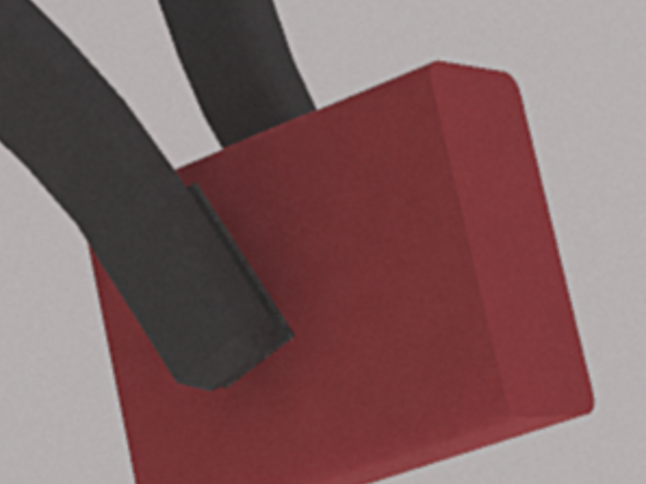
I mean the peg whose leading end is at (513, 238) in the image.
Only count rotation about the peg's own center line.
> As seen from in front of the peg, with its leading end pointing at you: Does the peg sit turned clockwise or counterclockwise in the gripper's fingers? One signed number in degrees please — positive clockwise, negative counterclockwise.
14
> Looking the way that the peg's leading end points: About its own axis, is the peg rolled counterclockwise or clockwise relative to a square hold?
Counterclockwise
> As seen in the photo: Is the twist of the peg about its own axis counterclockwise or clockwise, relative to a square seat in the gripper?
Clockwise
